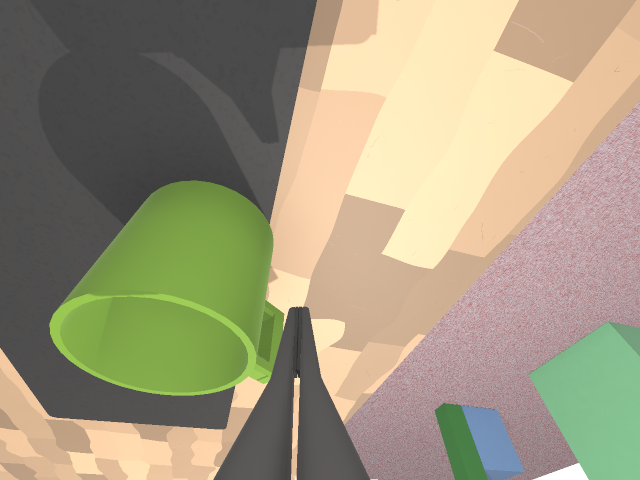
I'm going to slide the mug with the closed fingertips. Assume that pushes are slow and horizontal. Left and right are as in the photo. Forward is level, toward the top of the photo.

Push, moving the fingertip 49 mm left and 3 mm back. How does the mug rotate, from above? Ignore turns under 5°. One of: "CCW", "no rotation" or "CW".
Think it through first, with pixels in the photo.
The push goes from (299, 310) to (188, 316).
In the photo, it goes mostly left.
The center of mass is at (201, 281). Projected to the push's height, it's at (180, 336).
The push's line passes above the center of mass.
Pushing left, above the center of mass, turns it counterclockwise.
Answer: CCW

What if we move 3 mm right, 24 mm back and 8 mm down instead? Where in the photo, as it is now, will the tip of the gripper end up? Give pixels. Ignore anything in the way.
(308, 327)

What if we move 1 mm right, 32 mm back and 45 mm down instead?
(306, 283)

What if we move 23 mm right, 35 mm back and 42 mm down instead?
(341, 289)

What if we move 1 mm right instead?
(301, 311)
